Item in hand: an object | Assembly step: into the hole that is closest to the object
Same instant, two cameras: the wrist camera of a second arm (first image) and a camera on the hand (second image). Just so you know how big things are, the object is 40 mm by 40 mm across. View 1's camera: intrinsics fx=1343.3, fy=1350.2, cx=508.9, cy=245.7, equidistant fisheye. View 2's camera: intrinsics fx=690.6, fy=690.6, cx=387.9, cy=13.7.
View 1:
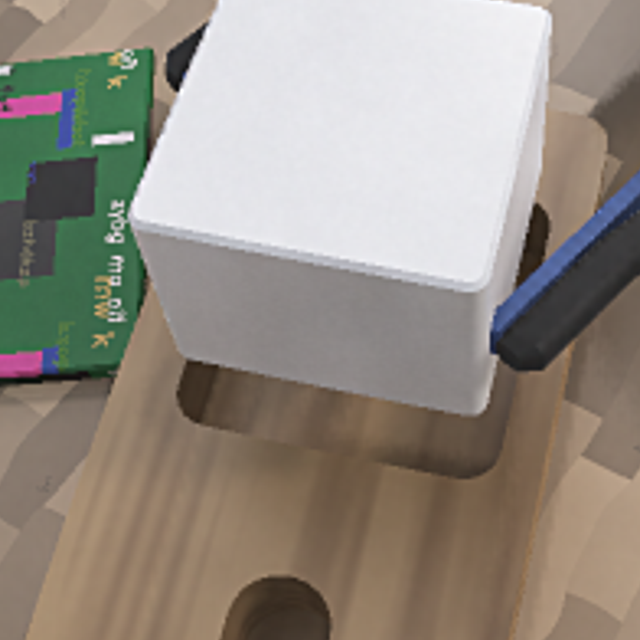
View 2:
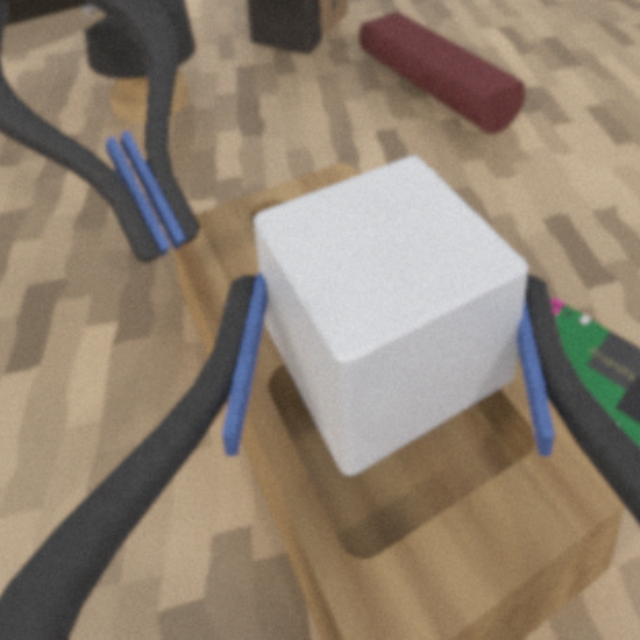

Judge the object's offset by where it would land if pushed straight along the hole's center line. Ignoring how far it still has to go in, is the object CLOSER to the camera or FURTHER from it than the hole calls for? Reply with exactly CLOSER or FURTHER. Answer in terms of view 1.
CLOSER
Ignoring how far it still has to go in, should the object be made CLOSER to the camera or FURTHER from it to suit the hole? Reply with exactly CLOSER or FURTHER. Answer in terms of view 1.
FURTHER
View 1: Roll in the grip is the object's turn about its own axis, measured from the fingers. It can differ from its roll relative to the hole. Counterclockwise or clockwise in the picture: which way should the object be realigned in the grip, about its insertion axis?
clockwise
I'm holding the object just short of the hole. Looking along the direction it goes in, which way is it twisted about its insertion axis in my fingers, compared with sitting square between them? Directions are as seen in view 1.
Counterclockwise
